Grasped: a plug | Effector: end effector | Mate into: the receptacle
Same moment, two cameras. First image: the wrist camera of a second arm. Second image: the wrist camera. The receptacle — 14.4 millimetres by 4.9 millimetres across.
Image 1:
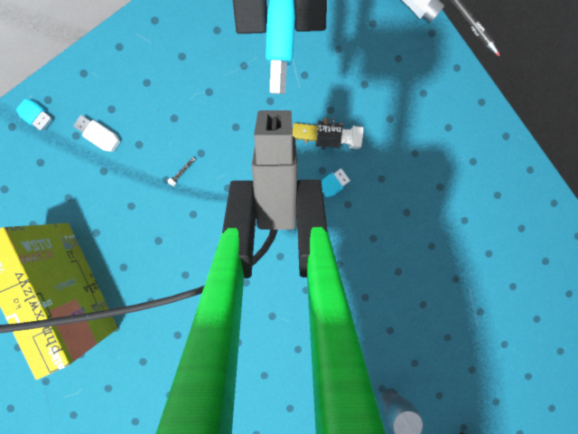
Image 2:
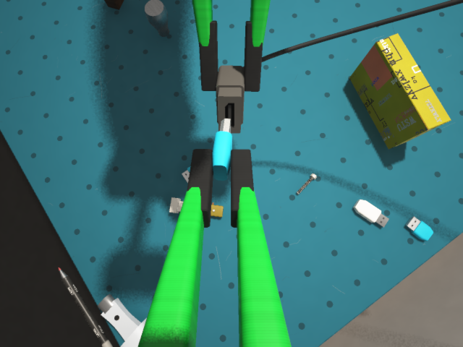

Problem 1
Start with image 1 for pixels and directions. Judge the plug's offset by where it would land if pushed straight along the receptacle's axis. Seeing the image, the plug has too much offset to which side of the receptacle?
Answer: The right
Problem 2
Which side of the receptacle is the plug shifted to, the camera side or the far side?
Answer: The far side, 2 mm.
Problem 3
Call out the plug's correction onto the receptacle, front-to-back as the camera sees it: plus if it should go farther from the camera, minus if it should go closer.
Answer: -2 mm
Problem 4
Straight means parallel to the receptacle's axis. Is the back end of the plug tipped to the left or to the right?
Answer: right
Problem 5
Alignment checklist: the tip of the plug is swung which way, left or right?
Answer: left
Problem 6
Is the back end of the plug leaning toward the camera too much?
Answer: No
